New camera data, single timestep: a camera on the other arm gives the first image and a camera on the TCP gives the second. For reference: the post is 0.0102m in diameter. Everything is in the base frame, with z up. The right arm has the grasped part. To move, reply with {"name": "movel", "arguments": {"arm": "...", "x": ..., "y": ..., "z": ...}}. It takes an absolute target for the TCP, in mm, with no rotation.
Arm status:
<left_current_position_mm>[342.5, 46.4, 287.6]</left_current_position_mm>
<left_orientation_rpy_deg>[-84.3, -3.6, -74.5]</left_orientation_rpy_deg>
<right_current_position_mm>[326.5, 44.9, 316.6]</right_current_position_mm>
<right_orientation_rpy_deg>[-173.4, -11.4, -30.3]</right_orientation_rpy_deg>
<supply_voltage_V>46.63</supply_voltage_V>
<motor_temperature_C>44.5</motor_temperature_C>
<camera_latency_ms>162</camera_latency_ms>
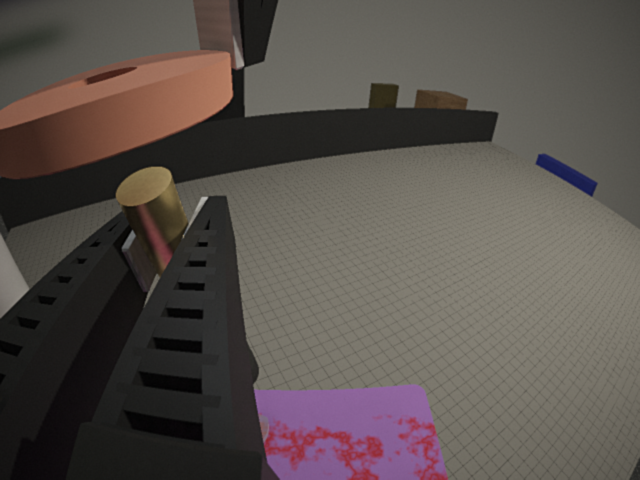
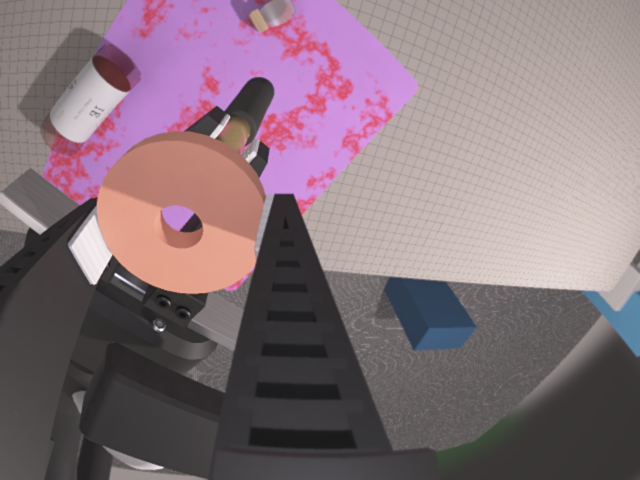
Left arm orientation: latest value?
[-84.3, -3.6, -74.5]
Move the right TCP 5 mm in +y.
{"name": "movel", "arguments": {"arm": "right", "x": 326.5, "y": 49.9, "z": 316.6}}
